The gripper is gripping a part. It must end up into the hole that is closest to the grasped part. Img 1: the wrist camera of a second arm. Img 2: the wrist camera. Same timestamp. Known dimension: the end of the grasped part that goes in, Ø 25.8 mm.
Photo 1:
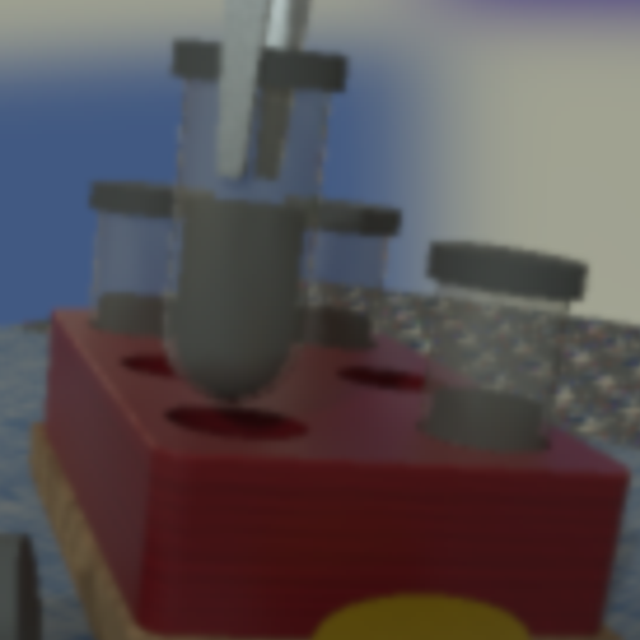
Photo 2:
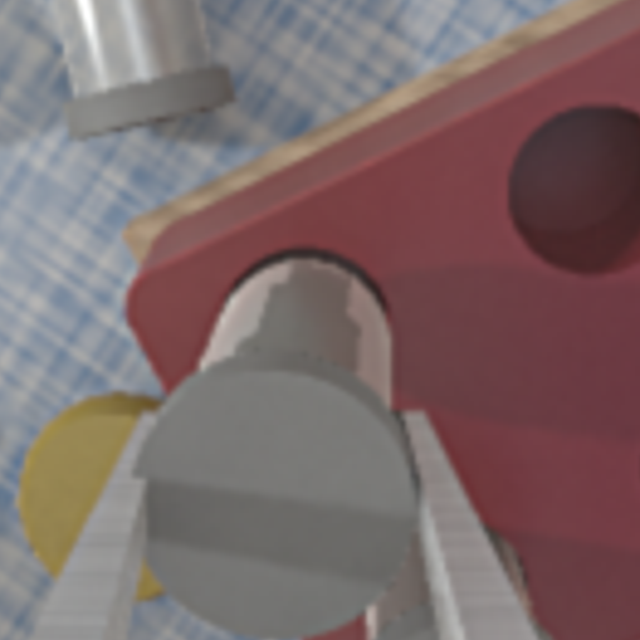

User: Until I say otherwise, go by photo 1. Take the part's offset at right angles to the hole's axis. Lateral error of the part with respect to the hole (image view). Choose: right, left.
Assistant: Left

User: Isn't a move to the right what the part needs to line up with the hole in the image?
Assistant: Yes

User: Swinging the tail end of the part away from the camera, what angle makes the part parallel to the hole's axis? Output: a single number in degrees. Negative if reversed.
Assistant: 2

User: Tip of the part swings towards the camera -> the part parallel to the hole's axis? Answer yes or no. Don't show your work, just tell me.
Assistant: Yes

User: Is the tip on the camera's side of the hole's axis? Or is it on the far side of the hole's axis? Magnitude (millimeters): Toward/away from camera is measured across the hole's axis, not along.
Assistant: Far side, 1 mm

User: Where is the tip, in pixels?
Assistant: [227, 399]

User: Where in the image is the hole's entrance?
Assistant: [237, 421]

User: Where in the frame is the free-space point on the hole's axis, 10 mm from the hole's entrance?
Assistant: [242, 369]

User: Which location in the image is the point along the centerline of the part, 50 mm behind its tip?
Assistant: [253, 131]

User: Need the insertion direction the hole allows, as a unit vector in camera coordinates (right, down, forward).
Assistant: [-0.10, 0.95, 0.31]

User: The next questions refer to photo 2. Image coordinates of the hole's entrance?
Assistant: [305, 329]

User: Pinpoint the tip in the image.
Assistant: [308, 322]

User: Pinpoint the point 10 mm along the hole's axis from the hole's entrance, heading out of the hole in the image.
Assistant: [304, 350]

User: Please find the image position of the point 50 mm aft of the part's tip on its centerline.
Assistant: [282, 450]

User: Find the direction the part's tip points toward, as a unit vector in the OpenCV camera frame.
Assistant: [0.08, -0.18, 0.98]

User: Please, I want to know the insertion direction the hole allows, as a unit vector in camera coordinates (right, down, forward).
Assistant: [0.04, -0.18, 0.98]

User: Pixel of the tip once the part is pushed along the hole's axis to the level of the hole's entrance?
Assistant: [308, 315]

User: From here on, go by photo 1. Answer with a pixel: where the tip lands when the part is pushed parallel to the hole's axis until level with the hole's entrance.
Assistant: [225, 419]
